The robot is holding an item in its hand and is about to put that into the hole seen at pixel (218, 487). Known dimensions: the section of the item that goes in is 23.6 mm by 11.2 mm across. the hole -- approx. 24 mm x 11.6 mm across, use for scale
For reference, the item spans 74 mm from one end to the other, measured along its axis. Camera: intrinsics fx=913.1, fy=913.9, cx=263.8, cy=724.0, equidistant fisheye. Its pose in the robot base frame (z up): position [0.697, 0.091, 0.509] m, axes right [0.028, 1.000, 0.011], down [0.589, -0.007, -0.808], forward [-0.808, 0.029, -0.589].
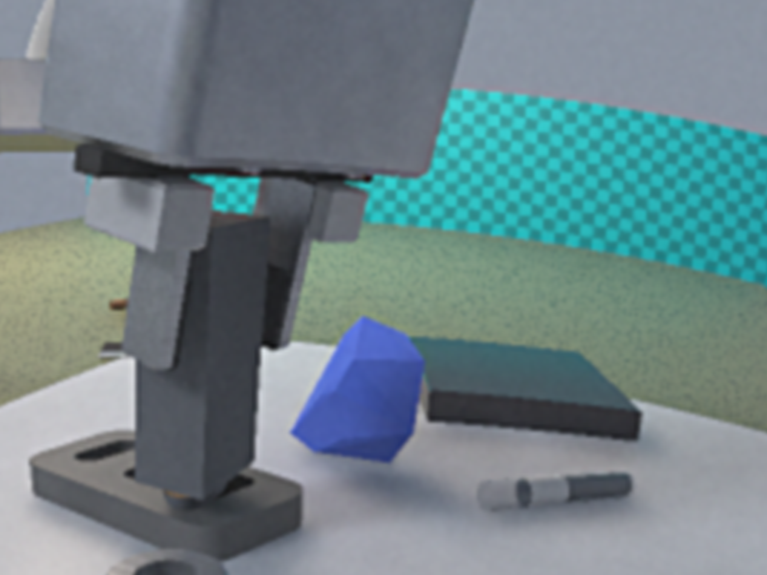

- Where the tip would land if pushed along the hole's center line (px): (196, 497)
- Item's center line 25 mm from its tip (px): (198, 407)
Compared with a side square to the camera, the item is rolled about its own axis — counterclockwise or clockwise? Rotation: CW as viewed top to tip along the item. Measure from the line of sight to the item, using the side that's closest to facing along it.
Clockwise
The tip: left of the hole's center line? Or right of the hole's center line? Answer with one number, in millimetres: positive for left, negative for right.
6.0
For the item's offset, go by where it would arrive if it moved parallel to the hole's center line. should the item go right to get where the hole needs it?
yes
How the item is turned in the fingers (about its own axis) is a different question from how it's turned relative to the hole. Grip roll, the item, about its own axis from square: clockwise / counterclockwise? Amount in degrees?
16 degrees counterclockwise
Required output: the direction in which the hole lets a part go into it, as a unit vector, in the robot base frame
[0.00, 0.00, -1.00]
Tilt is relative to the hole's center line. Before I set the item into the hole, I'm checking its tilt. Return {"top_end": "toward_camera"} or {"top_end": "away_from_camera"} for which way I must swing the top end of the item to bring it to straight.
{"top_end": "away_from_camera"}
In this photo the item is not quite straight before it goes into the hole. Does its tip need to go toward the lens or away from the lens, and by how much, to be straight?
Toward the lens, 3°
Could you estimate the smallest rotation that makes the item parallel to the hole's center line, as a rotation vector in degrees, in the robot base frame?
[3, -3, 0]
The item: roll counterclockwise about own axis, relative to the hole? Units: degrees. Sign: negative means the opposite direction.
16
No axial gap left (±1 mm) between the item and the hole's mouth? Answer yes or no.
Yes
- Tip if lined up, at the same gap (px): (218, 484)
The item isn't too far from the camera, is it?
No, it isn't.
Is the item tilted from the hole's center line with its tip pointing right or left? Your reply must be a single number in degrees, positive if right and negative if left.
-3
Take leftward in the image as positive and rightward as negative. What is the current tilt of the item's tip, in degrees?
3°
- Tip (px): (196, 495)
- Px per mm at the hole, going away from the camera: 1.3
